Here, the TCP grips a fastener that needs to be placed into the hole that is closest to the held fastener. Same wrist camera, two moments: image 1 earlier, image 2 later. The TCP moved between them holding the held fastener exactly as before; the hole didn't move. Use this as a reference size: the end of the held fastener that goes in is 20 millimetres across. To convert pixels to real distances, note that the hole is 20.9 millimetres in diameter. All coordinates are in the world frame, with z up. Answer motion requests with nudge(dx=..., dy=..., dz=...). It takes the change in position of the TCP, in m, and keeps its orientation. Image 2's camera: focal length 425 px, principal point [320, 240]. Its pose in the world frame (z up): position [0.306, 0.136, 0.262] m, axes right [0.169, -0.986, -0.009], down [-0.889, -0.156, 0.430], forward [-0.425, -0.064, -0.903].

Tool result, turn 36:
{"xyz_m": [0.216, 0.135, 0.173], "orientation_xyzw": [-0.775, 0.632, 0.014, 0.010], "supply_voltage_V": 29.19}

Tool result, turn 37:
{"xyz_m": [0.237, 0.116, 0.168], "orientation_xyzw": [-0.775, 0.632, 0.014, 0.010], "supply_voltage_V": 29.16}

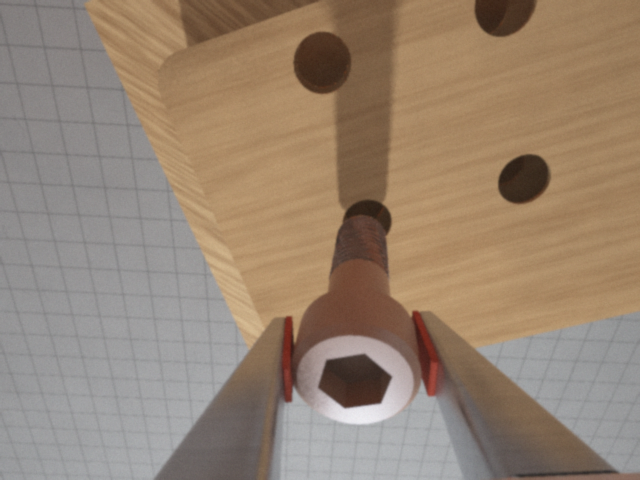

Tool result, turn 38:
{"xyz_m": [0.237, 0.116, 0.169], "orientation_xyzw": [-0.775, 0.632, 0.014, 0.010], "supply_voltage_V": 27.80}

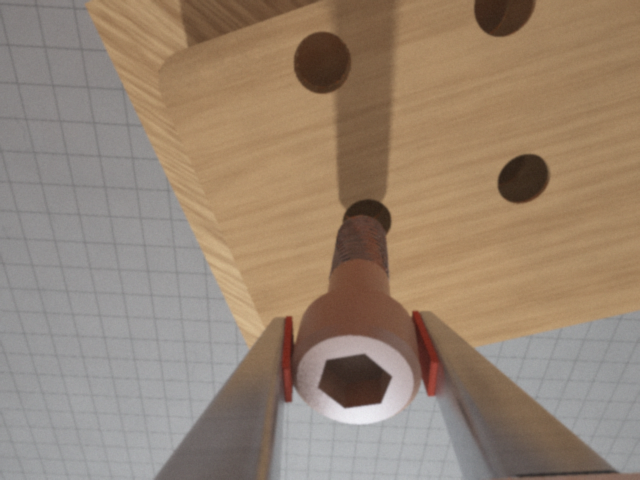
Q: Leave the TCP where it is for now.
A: nudge(dx=0.000, dy=0.000, dz=0.000)

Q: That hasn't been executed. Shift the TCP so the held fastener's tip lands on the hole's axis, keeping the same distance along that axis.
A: nudge(dx=0.002, dy=-0.003, dz=0.000)

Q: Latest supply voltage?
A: 27.80 V
